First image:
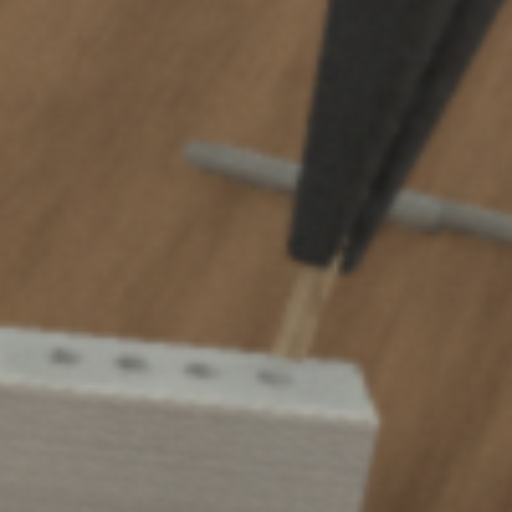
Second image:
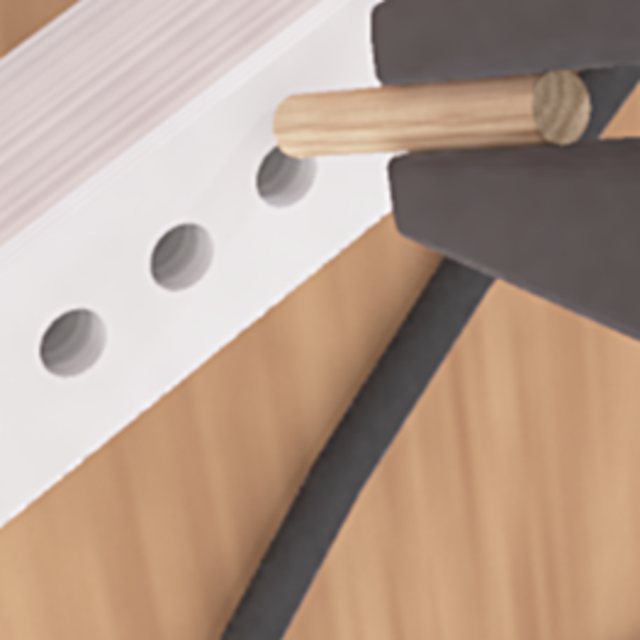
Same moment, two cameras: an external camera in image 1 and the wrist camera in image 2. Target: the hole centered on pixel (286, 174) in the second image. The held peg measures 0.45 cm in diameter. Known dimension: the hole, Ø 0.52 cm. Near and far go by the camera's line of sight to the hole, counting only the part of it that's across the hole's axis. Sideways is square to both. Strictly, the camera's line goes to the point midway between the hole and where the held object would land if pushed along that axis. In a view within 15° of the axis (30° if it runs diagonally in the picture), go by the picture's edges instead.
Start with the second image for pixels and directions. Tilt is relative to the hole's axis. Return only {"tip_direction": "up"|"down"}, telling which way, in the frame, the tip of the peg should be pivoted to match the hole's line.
{"tip_direction": "up"}

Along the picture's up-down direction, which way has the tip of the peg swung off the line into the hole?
Downward

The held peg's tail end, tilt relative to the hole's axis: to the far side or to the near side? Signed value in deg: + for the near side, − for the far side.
11

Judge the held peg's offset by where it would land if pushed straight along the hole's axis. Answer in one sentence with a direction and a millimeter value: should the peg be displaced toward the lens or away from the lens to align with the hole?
It should be displaced 3 mm away from the lens.

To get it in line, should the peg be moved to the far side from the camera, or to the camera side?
To the far side from the camera, 3 mm.
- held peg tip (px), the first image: [287, 358]
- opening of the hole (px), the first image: [274, 378]
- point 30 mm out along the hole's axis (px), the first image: [313, 174]
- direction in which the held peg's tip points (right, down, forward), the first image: [-0.30, 0.94, 0.14]
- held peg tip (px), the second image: [299, 125]
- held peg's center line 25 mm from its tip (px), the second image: [524, 109]
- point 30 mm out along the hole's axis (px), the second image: [547, 339]
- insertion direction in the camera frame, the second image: [-0.59, -0.36, 0.72]
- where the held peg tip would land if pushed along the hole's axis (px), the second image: [287, 118]
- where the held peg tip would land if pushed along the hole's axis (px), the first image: [285, 369]

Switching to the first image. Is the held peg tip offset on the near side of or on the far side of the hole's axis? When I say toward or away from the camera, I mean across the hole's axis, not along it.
far side
